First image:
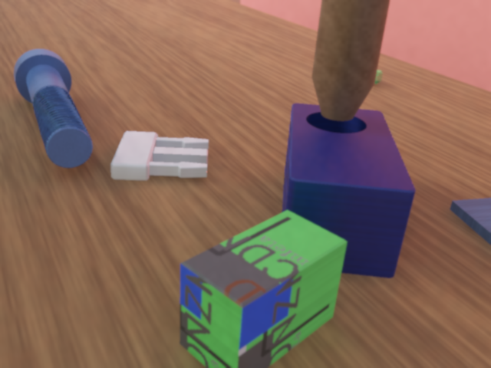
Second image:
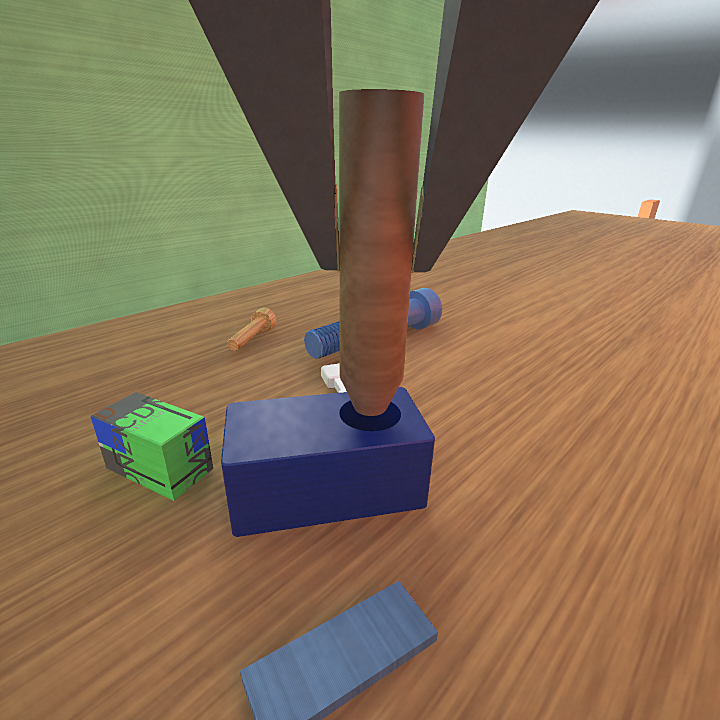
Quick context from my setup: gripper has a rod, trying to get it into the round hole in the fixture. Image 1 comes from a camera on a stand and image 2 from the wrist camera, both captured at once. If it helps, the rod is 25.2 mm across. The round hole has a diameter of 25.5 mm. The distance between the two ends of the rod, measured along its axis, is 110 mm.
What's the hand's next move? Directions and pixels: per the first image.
It's lined up and straight, so push it straight in.
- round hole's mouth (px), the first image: (336, 121)
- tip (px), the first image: (337, 115)
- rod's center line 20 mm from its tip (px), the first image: (344, 67)
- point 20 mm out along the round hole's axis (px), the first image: (343, 75)
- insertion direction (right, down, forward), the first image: [-0.07, 0.88, 0.46]
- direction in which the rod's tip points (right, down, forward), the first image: [-0.07, 0.88, 0.46]
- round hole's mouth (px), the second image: (370, 412)
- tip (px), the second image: (370, 406)
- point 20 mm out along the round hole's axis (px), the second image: (371, 370)
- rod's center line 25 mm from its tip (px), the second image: (372, 351)
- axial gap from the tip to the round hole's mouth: 3.0 mm
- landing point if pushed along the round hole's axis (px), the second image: (370, 412)
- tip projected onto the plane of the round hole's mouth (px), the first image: (336, 121)
